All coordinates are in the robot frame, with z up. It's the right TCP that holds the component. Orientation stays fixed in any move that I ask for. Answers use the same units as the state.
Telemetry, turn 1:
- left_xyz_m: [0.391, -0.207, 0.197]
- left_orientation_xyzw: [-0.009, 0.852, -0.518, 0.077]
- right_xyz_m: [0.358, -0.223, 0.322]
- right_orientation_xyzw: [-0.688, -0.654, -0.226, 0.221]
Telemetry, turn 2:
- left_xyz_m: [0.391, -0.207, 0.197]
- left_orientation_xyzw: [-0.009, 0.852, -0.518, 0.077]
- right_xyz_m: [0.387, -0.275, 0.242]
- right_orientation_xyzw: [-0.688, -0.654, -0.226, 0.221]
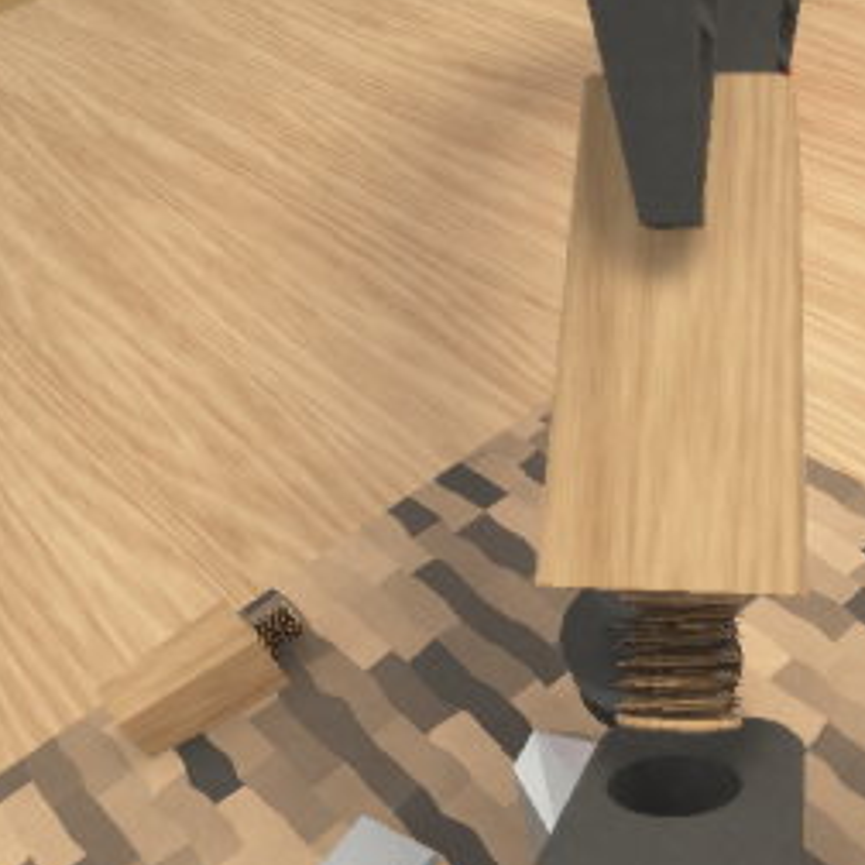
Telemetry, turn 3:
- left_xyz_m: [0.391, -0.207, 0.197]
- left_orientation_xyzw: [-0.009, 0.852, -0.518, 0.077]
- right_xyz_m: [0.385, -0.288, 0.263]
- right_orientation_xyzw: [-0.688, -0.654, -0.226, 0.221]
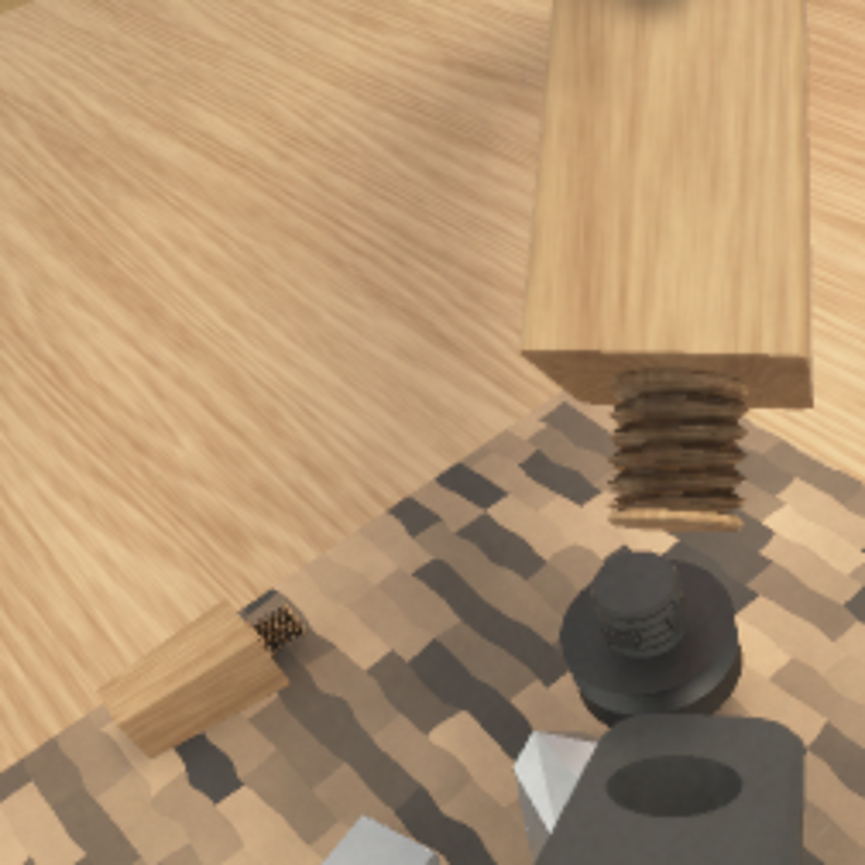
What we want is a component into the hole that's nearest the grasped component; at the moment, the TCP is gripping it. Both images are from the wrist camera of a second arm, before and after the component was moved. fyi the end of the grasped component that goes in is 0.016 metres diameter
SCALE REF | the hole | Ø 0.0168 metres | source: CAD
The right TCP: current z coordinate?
0.263
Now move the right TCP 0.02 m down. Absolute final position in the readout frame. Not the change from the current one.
[0.385, -0.288, 0.243]
